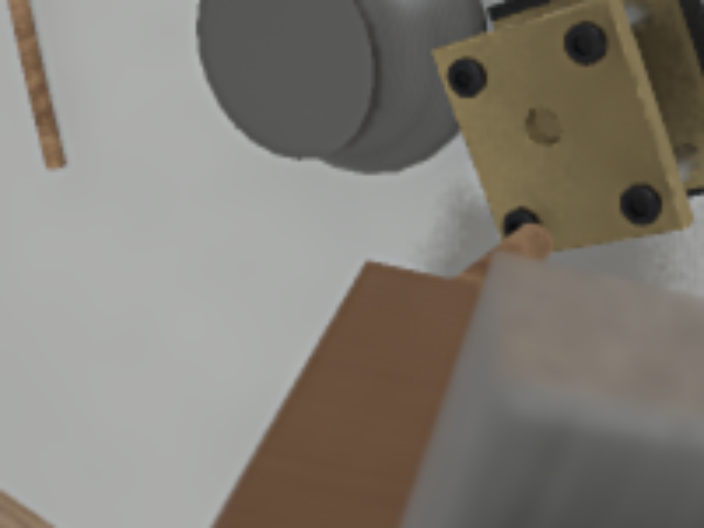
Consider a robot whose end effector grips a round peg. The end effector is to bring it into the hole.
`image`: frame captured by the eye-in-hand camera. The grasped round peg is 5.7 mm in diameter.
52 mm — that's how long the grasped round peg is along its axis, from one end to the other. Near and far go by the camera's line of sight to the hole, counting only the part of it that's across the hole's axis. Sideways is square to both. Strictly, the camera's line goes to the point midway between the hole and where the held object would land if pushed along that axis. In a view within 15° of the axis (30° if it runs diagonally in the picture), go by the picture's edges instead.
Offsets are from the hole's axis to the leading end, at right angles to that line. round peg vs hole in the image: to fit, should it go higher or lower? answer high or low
high
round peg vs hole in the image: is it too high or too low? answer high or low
low
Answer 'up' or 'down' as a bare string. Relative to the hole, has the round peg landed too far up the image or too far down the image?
down
